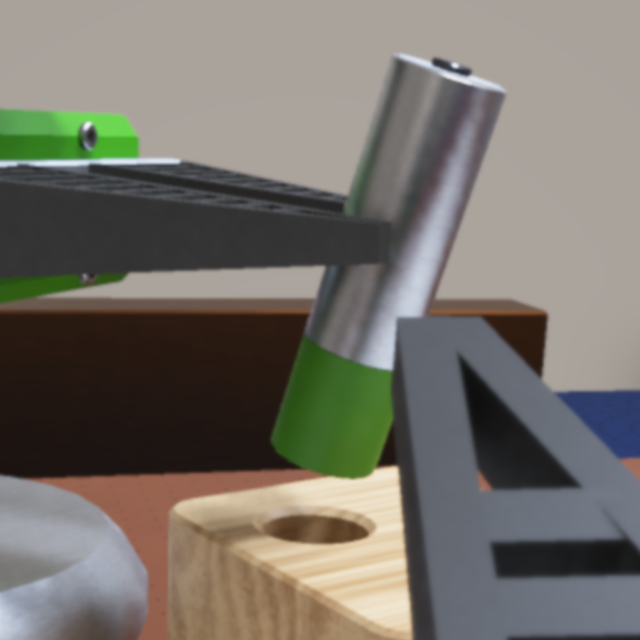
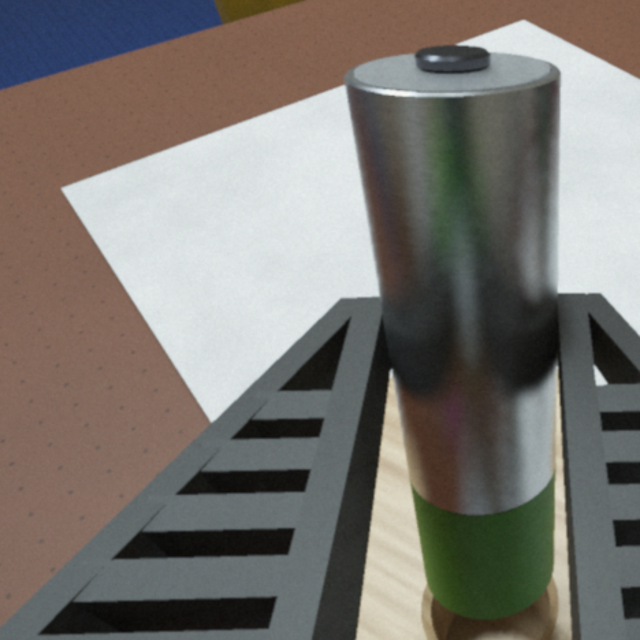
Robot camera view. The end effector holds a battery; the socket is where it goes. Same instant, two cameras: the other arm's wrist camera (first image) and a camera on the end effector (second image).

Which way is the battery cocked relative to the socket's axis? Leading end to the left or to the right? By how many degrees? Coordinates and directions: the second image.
3 degrees left

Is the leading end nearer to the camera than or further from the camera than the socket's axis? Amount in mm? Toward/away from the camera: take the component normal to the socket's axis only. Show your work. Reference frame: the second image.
The second image: leading end at (490, 563), socket at (490, 602)
The first image: leading end at (322, 455), socket at (314, 524)
Let g be the gap along the axis, d the offset away from the second image's camera, and s the offset to the right in the second image
s ≈ 0.9 mm
In the second image it looks 5.1 mm out along the axis: 0.34 g + 0.94 d - 0.01 s = 5.1
In the first image it looks 11.6 mm out along the axis: 0.95 g - 0.07 d - 0.31 s = 11.6
Solving: g = 12.6 mm, d = 0.9 mm
=> 0.9 mm further

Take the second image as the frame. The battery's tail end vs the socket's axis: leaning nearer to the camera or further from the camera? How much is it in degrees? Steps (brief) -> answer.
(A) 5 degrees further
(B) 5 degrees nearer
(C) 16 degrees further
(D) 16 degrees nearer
Leading end at (490, 563)
50 mm back along its center line: (465, 233)
If it were straight, that would be at (454, 321)
The difference has a component of 101.6 px further from the camera
At about 7.53 px/mm, that's 101.6 / 7.53 = 13.5 mm
Its tail end leans asin(13.5 / 50) = 16° that way, so its leading end points nearer to the camera
=> C

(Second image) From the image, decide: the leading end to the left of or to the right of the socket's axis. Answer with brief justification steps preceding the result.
Leading end at (490, 563), socket at (490, 602)
Gap along the axis ≈ 12.6 mm
Pushed straight in, it lands at (494, 595)
Its miss has a component of 5.7 px to the right
Scale that way ≈ 6.45 px/mm
Offset = 5.7 / 6.45 = 0.9 mm
=> Right
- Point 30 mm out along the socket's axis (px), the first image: (322, 352)
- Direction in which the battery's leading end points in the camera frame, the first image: [-0.29, 0.89, 0.36]
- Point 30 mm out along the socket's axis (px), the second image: (475, 514)
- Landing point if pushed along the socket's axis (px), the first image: (319, 526)
